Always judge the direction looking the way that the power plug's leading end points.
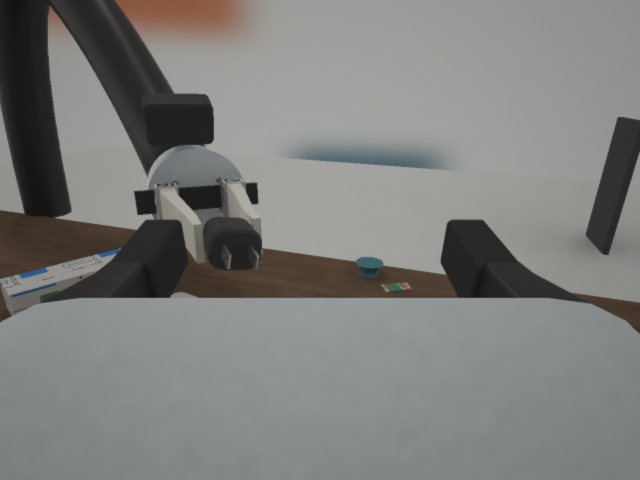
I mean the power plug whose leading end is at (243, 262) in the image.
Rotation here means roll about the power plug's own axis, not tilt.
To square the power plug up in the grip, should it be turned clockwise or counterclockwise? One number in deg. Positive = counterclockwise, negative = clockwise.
-9
